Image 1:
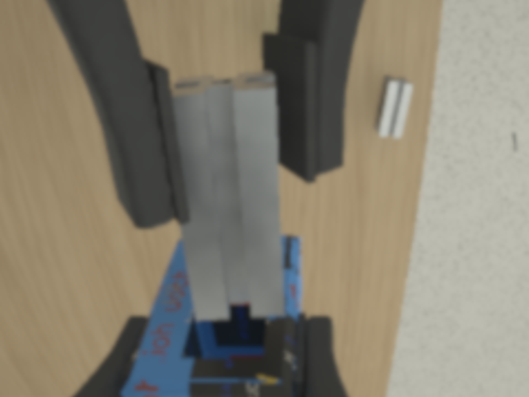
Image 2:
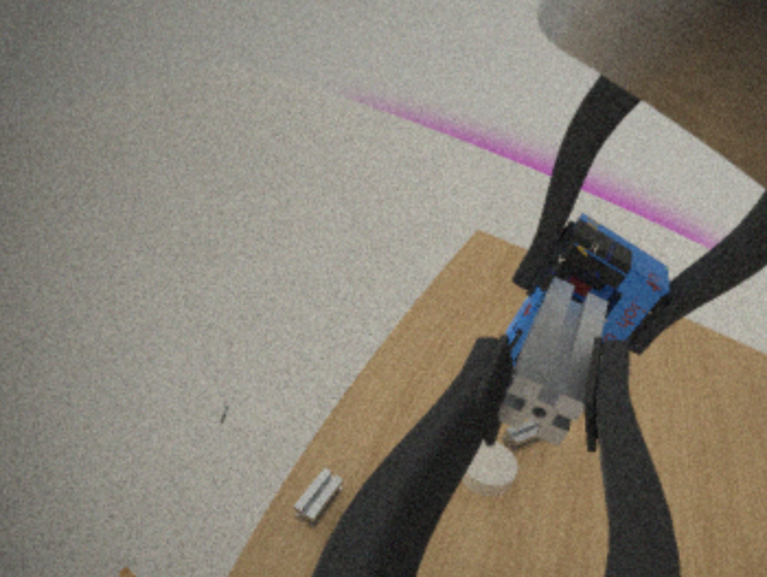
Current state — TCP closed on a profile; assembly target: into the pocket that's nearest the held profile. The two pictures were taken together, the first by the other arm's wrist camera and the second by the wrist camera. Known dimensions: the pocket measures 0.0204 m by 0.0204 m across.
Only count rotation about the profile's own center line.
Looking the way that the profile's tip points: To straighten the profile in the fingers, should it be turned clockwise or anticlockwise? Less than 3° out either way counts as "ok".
anticlockwise

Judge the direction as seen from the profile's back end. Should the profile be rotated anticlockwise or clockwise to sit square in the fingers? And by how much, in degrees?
anticlockwise, 27.8°

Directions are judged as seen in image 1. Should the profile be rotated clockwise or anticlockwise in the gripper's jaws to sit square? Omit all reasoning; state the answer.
anticlockwise

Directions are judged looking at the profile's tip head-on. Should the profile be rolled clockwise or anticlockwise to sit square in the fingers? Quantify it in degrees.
clockwise, 27.8°
